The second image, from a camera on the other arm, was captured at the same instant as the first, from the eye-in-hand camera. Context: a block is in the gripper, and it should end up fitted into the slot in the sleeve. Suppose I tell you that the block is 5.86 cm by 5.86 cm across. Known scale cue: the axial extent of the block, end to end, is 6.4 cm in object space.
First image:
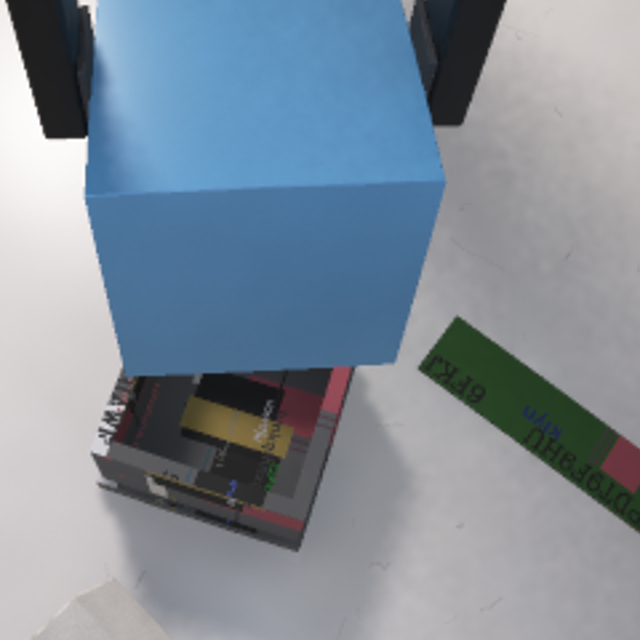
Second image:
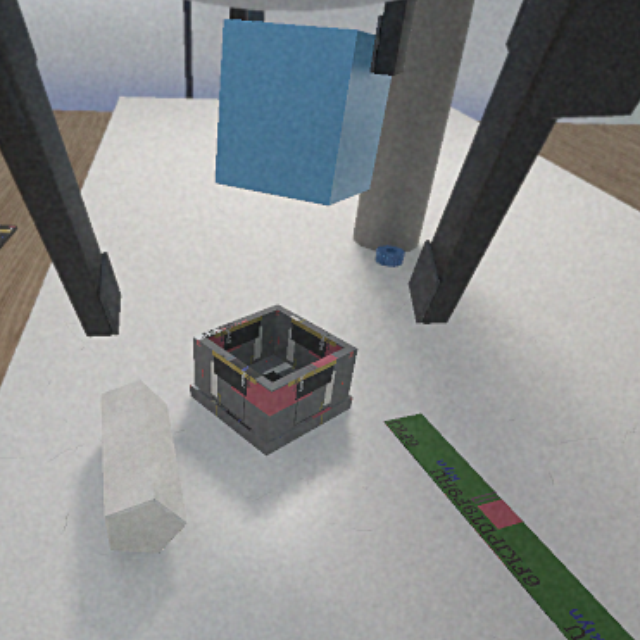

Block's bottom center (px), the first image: [253, 259]
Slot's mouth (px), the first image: [231, 384]
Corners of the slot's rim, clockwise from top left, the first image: [174, 278], [345, 330], [292, 499], [111, 440]
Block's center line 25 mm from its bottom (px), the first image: [254, 192]
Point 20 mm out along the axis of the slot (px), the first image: [231, 362]
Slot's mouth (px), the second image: [275, 342]
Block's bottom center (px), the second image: [295, 186]
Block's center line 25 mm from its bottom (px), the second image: [302, 130]
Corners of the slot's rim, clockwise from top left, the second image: [205, 337], [277, 309], [344, 347], [272, 382]
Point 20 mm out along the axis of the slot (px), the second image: [277, 312]
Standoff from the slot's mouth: 91.7 mm
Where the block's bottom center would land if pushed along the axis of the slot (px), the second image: [280, 345]
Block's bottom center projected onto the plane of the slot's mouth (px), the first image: [245, 388]

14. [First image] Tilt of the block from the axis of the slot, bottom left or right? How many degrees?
1° right

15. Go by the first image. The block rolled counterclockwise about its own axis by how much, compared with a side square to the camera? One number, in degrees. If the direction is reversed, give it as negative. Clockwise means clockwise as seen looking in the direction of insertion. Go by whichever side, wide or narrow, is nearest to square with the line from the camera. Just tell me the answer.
4

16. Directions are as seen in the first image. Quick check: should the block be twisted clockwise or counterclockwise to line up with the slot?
clockwise

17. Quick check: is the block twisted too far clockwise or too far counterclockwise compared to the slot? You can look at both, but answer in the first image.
counterclockwise

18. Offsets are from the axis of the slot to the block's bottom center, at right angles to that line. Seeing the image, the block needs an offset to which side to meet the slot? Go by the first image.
The left

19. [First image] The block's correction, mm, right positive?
-4.8 mm

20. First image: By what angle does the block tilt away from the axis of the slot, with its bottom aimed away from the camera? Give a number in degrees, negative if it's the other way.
-7

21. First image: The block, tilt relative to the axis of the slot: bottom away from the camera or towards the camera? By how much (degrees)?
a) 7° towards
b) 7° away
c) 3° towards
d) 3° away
a

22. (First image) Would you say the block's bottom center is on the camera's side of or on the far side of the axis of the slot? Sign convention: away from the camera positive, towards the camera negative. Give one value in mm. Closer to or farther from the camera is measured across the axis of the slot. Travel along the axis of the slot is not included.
-1.2

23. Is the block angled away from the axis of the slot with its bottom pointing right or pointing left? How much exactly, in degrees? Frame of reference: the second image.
2° left

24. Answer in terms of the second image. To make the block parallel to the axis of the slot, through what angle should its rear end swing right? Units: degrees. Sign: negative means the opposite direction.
-2
